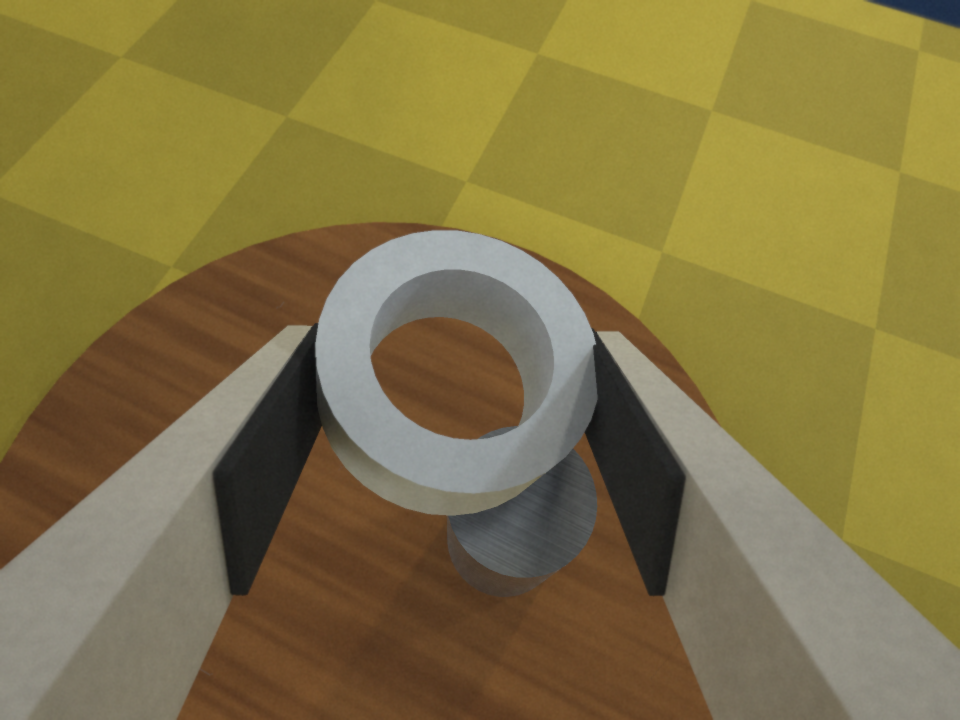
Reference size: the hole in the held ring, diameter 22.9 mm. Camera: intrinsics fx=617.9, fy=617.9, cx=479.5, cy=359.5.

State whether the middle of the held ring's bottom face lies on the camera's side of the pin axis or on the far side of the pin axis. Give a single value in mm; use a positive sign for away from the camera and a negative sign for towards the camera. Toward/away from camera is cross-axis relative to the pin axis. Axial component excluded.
+11.1
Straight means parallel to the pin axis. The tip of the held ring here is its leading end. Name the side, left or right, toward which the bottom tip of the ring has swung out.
left
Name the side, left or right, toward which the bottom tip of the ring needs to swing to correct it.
right
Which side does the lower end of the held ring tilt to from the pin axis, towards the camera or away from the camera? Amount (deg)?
2.0° towards
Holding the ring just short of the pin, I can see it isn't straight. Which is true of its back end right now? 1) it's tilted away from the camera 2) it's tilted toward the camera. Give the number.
1
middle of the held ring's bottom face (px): (445, 388)
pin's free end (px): (522, 498)
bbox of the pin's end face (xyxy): [446, 426, 597, 577]
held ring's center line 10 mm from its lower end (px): (460, 359)
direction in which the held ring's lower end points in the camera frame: [-0.23, 0.42, 0.88]
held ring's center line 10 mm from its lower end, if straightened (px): (445, 358)
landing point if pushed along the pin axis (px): (446, 412)
